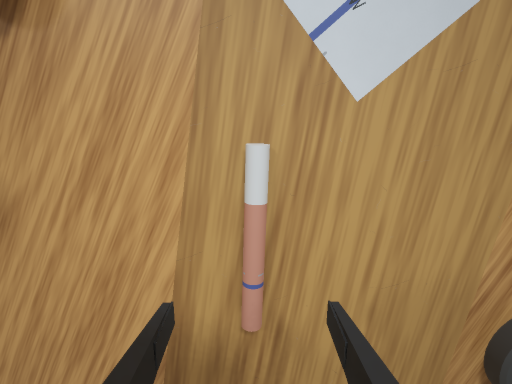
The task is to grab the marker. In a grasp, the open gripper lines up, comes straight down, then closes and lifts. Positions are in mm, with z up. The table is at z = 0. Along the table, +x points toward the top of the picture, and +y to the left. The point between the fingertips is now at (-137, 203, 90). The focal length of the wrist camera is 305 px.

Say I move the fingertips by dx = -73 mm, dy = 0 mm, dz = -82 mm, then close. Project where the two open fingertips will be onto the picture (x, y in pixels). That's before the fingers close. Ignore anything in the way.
(206, 328) and (296, 327)

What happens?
It's held firmly, and lifts cleanly.

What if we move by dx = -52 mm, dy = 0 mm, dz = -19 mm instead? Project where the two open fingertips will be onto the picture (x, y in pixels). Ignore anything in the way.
(188, 371) and (313, 370)

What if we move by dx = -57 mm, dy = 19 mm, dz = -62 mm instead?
(174, 327) and (274, 326)

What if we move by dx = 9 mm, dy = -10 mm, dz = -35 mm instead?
(206, 259) and (331, 258)
